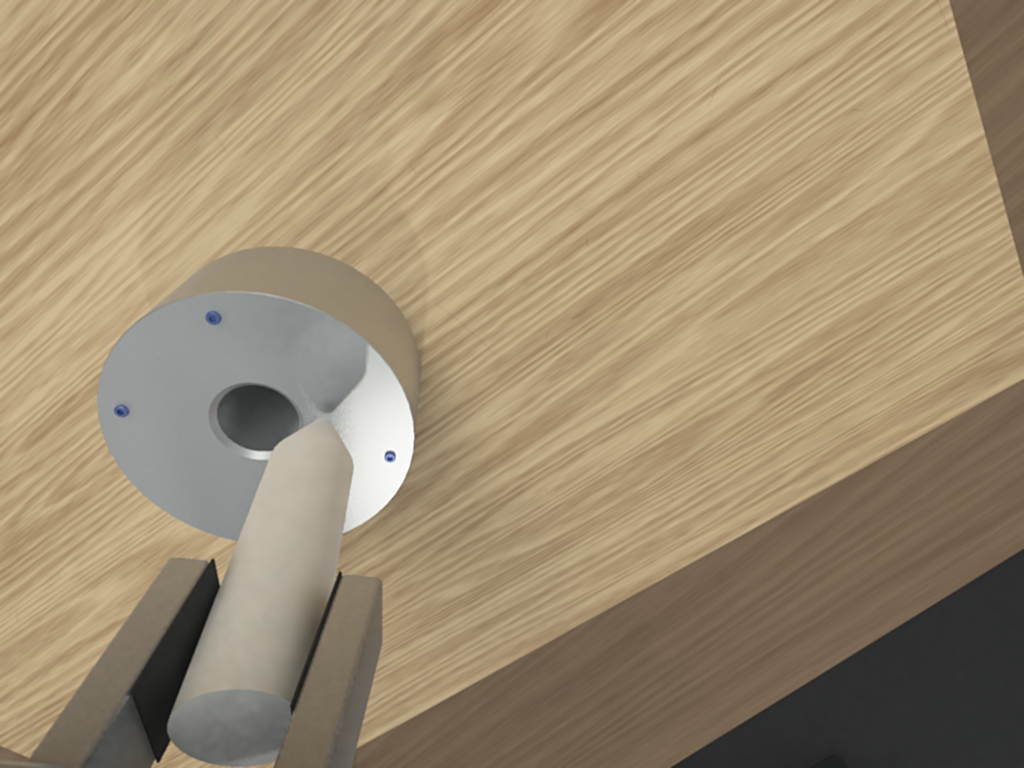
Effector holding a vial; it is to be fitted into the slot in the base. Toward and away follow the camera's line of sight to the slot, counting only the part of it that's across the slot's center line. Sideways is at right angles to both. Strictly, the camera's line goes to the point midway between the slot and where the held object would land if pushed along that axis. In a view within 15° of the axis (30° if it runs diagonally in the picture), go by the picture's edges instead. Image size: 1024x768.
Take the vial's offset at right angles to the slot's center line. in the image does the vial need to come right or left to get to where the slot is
left
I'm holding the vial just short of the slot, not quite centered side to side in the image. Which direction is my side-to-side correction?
Leftward.
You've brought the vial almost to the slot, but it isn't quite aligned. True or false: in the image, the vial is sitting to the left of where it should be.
False
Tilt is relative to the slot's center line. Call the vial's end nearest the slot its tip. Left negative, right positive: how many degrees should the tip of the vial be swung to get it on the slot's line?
2.2°
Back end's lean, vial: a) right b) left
a
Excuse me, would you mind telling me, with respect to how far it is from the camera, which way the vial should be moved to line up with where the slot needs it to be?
Farther from the camera
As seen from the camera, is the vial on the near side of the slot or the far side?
near
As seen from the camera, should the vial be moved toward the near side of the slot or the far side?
far
